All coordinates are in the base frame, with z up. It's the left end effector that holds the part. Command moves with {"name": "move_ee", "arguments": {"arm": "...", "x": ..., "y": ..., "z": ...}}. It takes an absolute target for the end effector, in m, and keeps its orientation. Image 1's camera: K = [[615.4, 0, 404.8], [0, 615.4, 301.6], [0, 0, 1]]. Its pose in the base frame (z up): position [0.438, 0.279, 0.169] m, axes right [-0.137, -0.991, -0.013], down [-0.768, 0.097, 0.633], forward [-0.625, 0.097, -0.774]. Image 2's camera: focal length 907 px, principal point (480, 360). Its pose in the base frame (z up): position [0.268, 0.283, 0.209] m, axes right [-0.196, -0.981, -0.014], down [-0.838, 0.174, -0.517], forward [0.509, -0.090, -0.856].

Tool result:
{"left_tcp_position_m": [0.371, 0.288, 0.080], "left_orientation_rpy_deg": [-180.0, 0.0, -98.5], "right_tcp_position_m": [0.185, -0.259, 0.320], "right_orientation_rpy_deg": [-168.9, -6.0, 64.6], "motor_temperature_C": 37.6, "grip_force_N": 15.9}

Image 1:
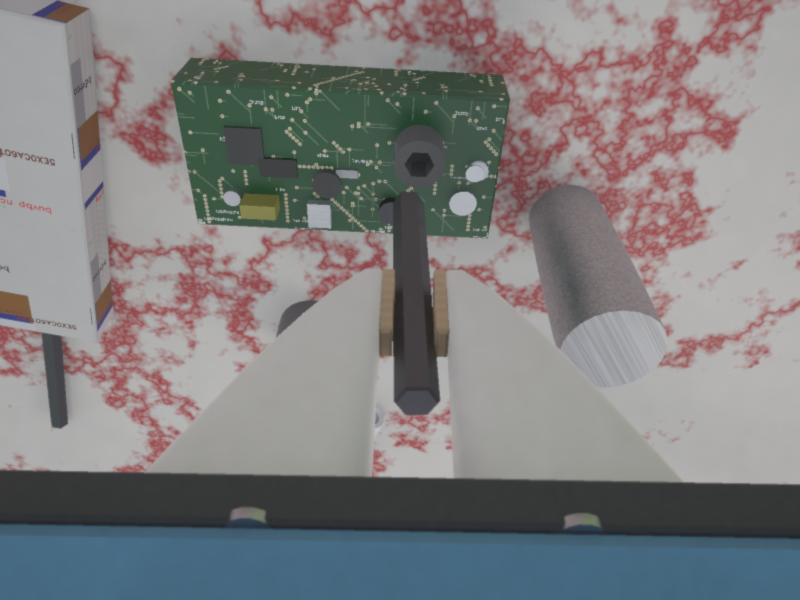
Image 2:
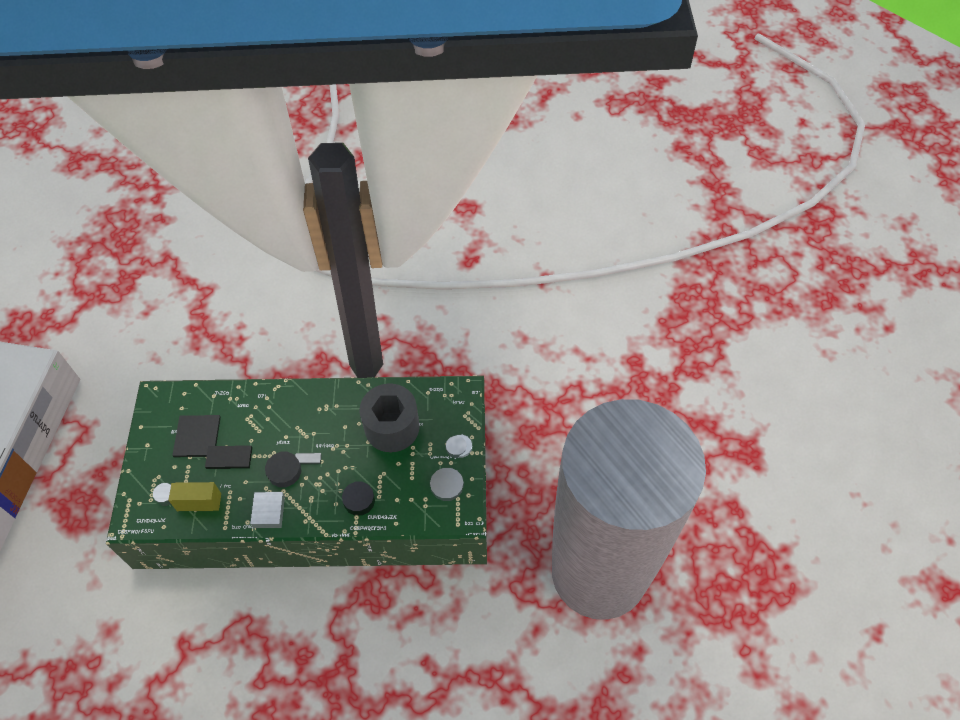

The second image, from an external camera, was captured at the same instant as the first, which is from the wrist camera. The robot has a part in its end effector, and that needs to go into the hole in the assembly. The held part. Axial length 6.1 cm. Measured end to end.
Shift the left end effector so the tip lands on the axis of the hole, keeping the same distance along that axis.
{"name": "move_ee", "arguments": {"arm": "left", "x": 0.371, "y": 0.285, "z": 0.080}}
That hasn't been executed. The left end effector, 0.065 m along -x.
{"name": "move_ee", "arguments": {"arm": "left", "x": 0.306, "y": 0.288, "z": 0.080}}
